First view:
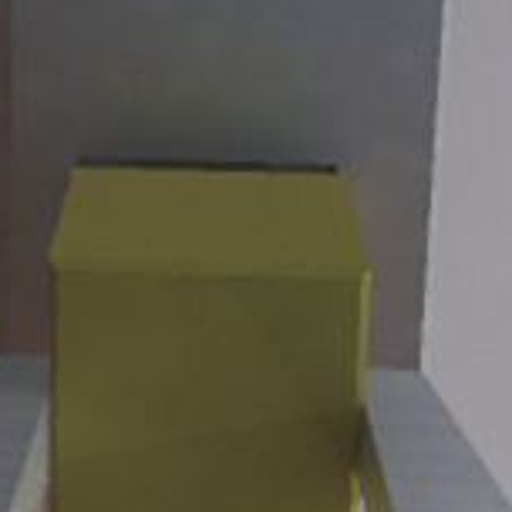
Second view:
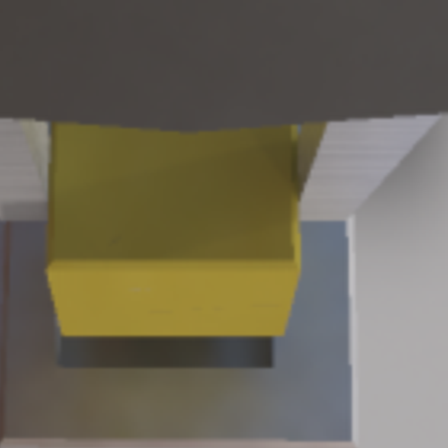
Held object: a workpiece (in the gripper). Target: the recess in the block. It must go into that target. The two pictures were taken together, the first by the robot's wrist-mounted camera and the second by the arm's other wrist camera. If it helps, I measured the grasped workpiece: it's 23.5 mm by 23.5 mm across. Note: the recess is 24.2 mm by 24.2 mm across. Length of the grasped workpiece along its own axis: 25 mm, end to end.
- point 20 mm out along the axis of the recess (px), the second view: (165, 202)
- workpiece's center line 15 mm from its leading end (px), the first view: (205, 363)
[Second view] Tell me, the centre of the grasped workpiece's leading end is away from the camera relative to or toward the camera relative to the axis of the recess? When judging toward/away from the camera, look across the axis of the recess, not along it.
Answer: away
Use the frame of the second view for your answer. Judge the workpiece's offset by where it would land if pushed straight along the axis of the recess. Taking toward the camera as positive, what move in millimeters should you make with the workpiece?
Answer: 1.4 mm
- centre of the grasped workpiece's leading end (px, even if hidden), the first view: (207, 296)
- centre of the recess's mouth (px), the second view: (165, 263)
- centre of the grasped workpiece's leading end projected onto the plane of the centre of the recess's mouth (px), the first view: (207, 271)
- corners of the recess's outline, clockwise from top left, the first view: (70, 155), (337, 164), (324, 412), (67, 400)
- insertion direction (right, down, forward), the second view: [0.00, 0.26, 0.96]
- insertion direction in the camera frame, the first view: [0.09, -0.24, 0.97]
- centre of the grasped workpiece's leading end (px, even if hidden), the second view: (172, 233)
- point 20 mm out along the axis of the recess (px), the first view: (195, 372)
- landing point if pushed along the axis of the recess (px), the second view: (172, 251)
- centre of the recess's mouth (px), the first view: (199, 285)
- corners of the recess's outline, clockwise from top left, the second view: (61, 162), (271, 164), (274, 368), (55, 367)
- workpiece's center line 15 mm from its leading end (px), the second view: (173, 184)
